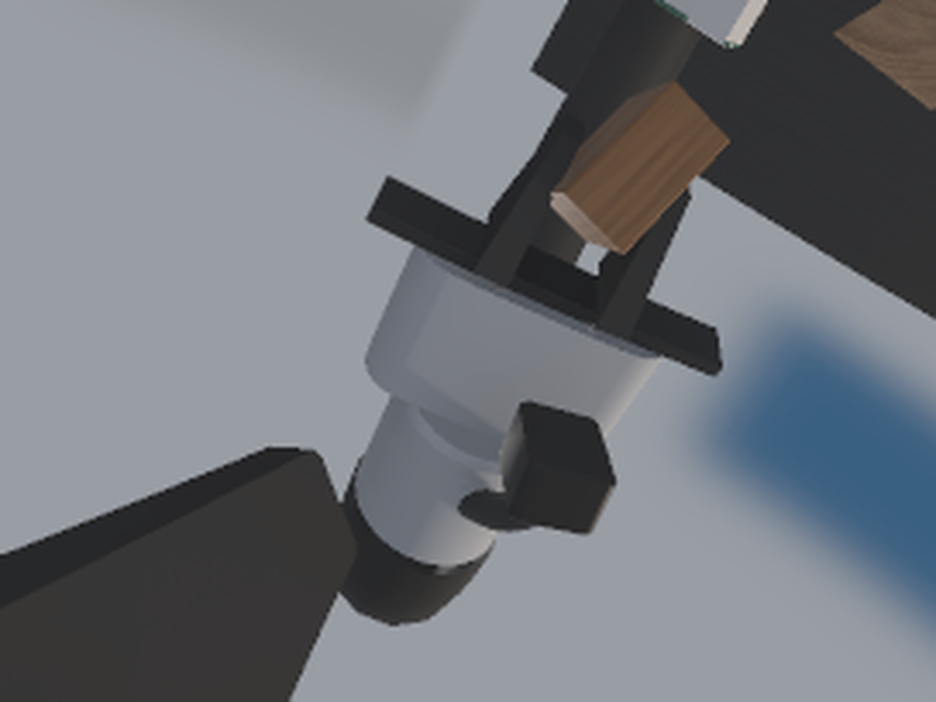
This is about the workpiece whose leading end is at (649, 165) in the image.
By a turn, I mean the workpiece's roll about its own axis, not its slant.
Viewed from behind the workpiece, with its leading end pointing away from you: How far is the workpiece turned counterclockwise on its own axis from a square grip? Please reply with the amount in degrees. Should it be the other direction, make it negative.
19.3
